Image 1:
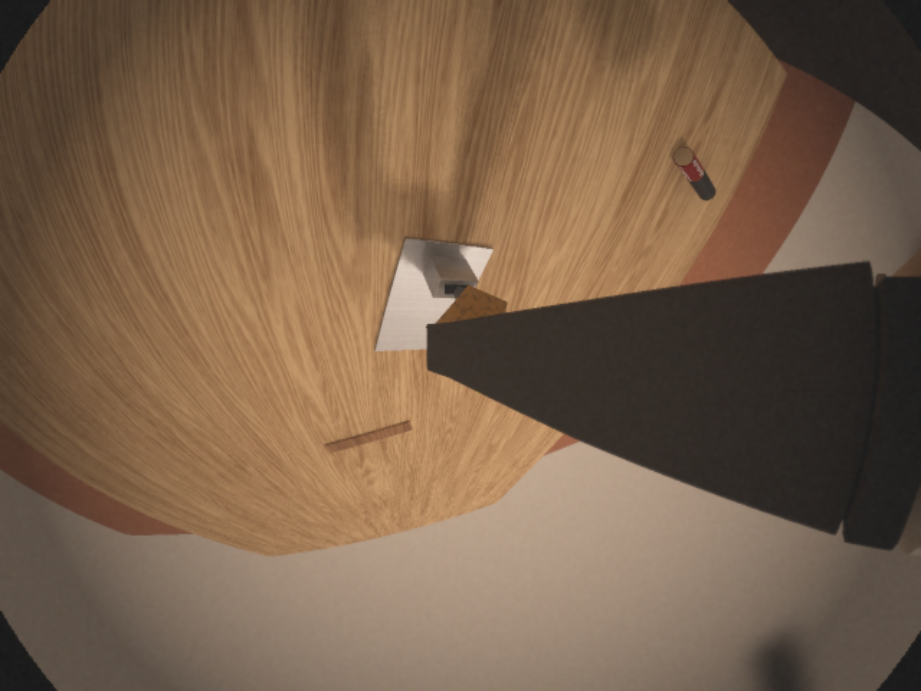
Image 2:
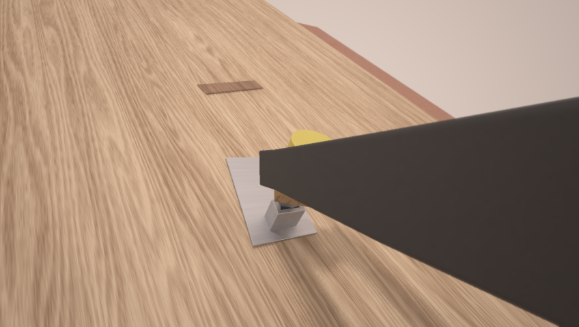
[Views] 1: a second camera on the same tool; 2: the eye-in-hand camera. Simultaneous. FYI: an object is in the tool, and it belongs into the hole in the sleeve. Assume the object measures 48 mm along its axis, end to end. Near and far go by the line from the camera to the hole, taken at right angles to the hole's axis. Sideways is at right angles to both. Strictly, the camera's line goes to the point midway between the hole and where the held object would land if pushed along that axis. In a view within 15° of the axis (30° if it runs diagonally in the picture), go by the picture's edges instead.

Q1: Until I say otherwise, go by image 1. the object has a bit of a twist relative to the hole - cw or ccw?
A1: cw

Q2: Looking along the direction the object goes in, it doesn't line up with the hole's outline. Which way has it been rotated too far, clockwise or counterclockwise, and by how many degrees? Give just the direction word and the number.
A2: clockwise 19.0

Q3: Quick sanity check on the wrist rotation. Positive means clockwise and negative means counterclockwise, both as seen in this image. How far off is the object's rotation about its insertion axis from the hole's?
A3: 19.0°

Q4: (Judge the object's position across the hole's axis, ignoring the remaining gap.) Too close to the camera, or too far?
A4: Too far.

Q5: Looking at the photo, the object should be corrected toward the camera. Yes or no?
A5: Yes

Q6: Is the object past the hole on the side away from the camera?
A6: Yes

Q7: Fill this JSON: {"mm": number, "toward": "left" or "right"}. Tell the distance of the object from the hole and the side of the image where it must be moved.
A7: {"mm": 1.8, "toward": "left"}

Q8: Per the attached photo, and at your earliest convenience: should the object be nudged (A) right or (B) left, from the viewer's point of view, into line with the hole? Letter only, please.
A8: B

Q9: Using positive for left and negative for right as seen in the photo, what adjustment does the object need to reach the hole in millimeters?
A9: +1.8 mm
